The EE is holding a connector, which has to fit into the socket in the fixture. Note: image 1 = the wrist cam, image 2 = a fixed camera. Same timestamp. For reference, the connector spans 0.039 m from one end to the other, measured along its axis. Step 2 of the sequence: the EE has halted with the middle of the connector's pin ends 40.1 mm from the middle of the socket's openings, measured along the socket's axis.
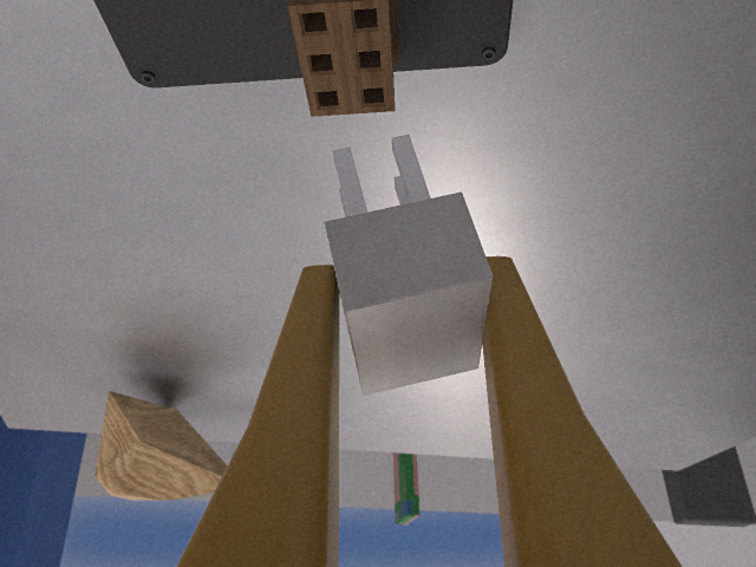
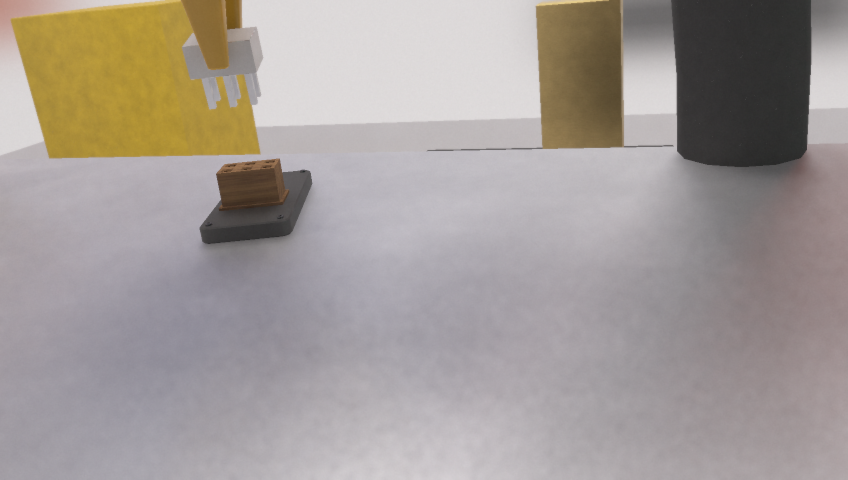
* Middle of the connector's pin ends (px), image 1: (375, 186)
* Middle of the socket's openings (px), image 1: (345, 63)
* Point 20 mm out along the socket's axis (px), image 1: (345, 123)
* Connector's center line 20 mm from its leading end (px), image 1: (397, 262)
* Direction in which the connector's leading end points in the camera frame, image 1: [-0.22, -0.83, 0.51]
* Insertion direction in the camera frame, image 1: [-0.02, -0.86, 0.51]
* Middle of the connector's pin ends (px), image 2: (235, 101)
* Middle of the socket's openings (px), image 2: (248, 165)
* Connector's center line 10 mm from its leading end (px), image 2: (231, 85)
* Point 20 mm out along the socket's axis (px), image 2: (242, 133)
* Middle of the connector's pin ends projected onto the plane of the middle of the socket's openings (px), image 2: (248, 168)
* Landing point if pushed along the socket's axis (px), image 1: (372, 57)
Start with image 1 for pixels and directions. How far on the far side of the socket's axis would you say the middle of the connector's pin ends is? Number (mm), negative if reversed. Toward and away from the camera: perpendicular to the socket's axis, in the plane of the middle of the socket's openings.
-1.7
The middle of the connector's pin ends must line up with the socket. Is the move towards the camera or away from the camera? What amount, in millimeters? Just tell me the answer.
1.7 mm away
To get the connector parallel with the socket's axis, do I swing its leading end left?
No
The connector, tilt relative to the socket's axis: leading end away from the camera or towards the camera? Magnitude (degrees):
1° away
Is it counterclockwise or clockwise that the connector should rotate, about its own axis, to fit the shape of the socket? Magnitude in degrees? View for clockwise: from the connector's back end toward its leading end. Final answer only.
1° counterclockwise
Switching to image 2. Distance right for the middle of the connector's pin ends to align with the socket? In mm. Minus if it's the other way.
0.5
